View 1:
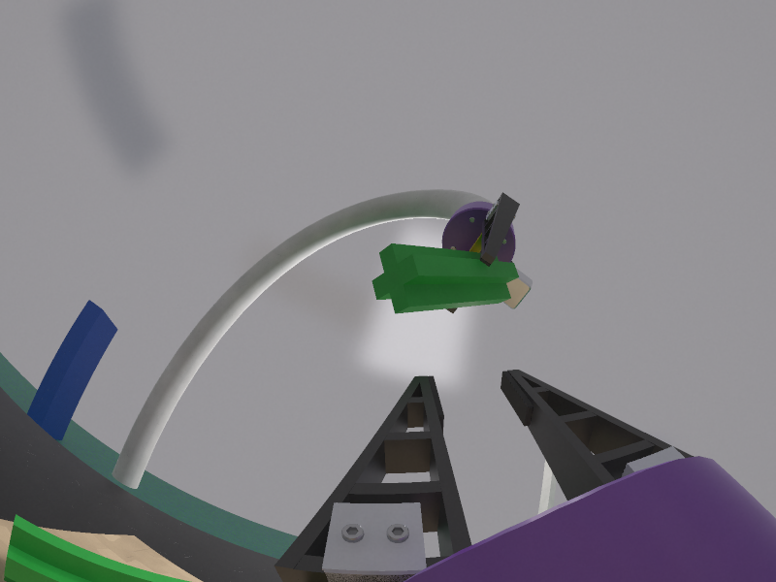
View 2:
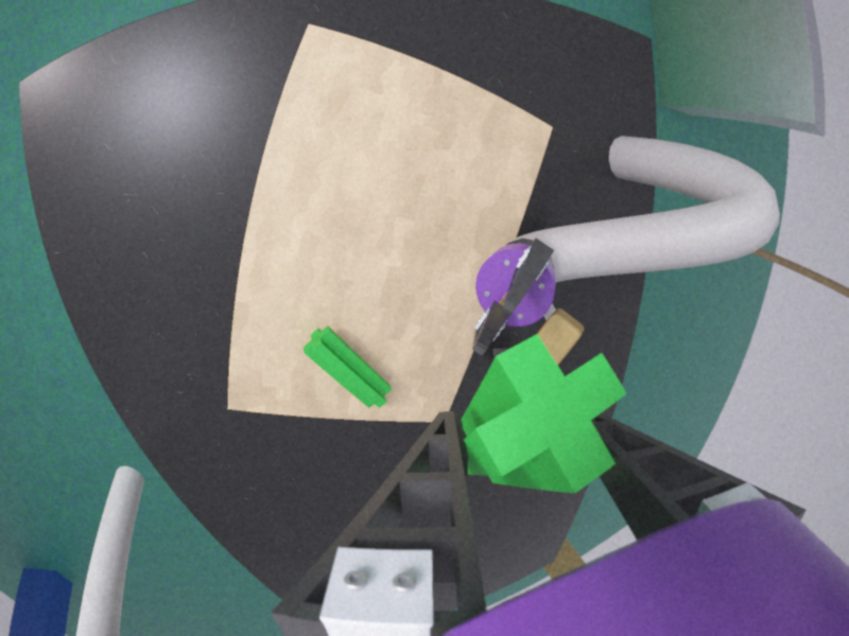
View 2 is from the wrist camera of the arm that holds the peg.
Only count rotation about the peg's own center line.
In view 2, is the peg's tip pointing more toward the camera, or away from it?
away
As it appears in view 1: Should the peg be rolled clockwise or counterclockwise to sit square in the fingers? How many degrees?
26° counterclockwise
